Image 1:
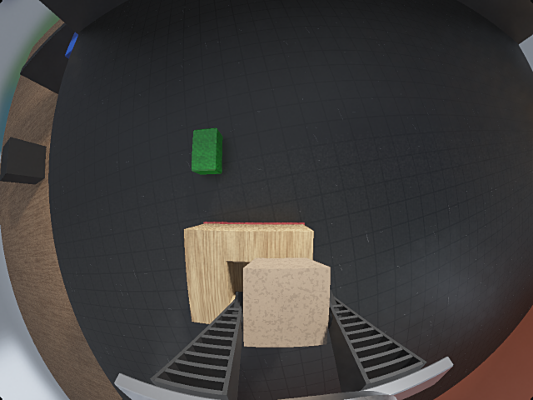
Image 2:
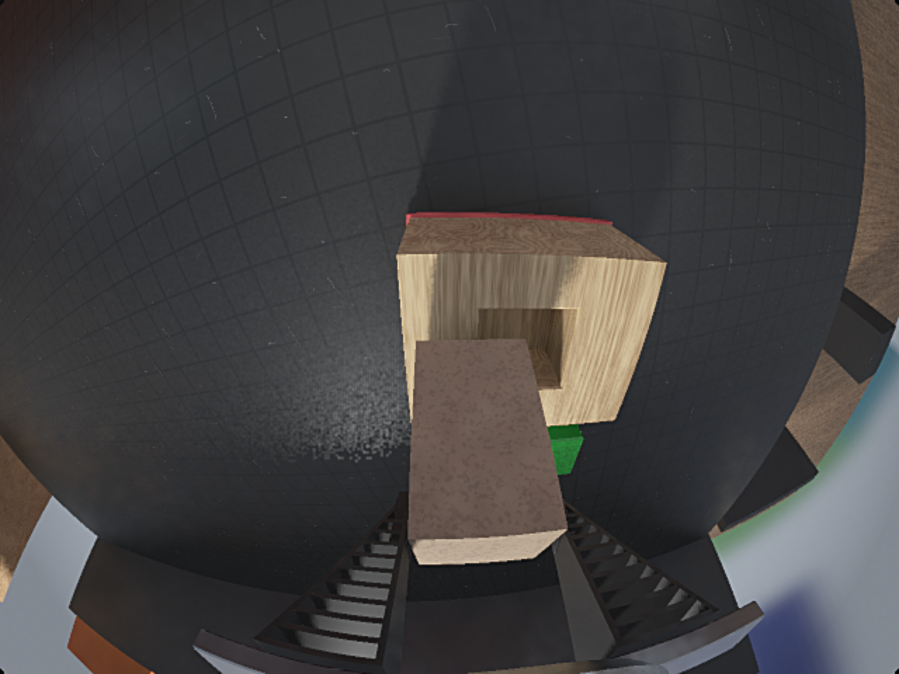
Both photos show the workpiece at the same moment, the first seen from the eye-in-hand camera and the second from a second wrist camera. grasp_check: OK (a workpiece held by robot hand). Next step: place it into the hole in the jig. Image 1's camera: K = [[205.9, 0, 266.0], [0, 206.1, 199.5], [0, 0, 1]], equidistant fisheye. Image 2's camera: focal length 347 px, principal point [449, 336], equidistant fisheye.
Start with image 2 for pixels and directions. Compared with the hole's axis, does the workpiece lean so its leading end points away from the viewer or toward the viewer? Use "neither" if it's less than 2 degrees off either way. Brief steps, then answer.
If it were straight, the workpiece would be seen about 39° from end-on
It's seen about 50° from end-on
Its tail end leans 50 - 39 = 11° away from the viewer, so its leading end points toward the viewer
Answer: Toward
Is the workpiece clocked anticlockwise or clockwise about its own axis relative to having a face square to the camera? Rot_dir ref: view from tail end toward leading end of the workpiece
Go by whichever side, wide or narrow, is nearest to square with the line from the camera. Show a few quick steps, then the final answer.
Across its leading end, its midline runs from [419, 376] to [517, 374]
Square to the camera, that would run from [419, 379] to [518, 370]
So it's rolled about 6° clockwise
Answer: Clockwise
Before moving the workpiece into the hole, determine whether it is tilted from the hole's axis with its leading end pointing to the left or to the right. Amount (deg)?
3 degrees right
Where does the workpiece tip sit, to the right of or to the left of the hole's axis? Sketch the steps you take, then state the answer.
Leading end at [468, 375], hole at [524, 352]
Gap along the axis ≈ 7.4 mm
Pushed straight in, it lands at [467, 364]
Its miss has a component of 58.2 px to the left
Scale that way ≈ 2.3 px/mm
Offset = 58.2 / 2.3 = 25.3 mm
Answer: Left
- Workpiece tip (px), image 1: [280, 282]
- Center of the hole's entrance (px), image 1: [251, 285]
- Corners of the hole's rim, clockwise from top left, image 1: [226, 261], [276, 263], [275, 306], [229, 305]
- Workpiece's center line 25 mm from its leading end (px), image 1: [282, 289]
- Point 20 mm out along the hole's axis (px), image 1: [249, 295]
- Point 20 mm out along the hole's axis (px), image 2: [534, 382]
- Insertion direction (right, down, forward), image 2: [-0.03, -0.54, 0.84]
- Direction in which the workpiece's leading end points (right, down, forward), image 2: [-0.03, -0.69, 0.73]
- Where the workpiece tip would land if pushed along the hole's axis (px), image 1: [280, 279]
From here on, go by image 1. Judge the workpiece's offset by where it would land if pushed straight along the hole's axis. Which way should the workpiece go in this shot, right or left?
It should go left.
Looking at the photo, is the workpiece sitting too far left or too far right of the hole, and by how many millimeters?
Too far right, 24.2 mm
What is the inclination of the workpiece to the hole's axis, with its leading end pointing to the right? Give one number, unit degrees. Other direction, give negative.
+1
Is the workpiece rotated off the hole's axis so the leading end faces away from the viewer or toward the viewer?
Away
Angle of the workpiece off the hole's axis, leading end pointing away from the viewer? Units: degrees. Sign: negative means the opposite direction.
+11
